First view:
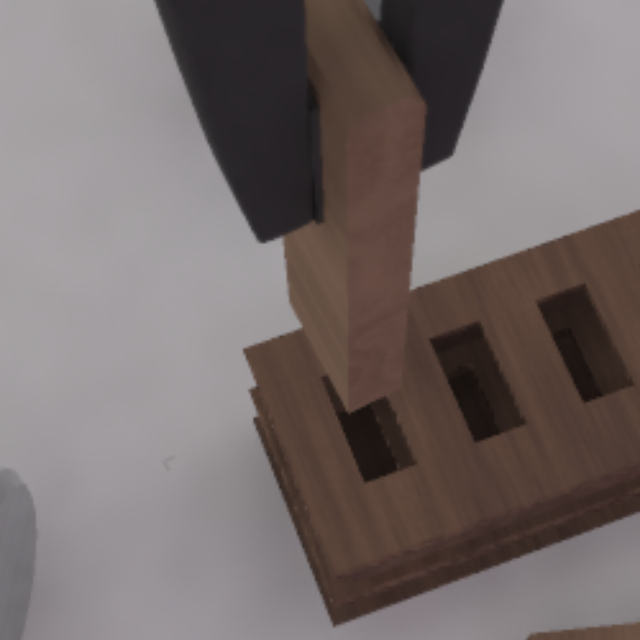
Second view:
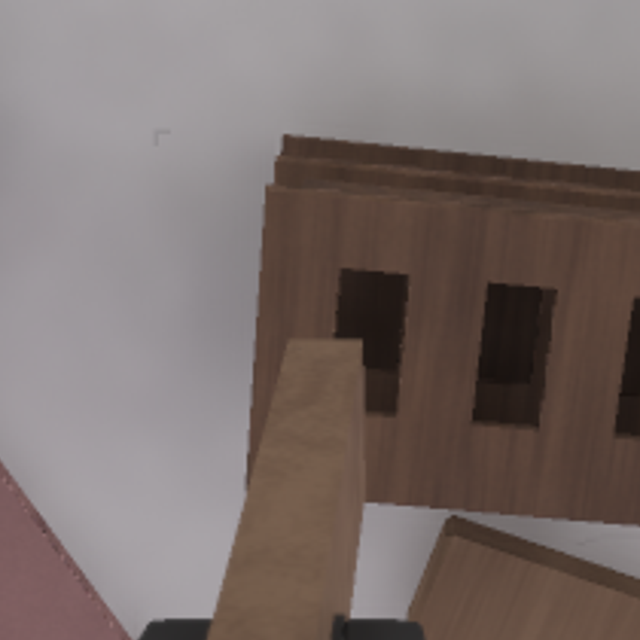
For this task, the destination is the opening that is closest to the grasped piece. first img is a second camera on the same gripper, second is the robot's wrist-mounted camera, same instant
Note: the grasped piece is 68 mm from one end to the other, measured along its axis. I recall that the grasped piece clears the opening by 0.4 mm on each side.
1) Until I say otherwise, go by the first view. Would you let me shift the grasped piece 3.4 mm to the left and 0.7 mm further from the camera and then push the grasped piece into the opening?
No. That move goes the wrong way. Swing the grasped piece's rear end 2.3° further from the camera, pivoting on its tip. Twist it 5.7° clockwise, as seen from its rear end. Shift the grasped piece 3.4 mm to the right and 0.7 mm further from the camera. Then slide it straight in.
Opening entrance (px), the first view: x=368, y=420
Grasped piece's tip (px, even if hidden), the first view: x=344, y=347
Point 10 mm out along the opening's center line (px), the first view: x=370, y=393
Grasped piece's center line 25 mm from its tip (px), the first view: x=343, y=263
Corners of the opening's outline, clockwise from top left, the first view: x=320, y=376, x=372, y=358, x=417, y=464, x=364, y=483
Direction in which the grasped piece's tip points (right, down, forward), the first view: [0.02, 0.31, 0.95]
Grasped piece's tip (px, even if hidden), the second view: x=328, y=415
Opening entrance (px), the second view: x=368, y=344
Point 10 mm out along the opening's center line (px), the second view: x=366, y=372
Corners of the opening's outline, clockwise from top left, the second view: x=339, y=267, x=410, y=274, x=396, y=418, x=327, y=411
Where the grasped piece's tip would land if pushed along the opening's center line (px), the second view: x=338, y=334
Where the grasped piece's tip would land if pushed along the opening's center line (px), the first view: x=343, y=423
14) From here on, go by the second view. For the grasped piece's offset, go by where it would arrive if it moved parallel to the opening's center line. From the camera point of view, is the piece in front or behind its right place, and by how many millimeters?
In front, 0.7 mm
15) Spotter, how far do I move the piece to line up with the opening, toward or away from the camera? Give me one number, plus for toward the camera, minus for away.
-0.7 mm
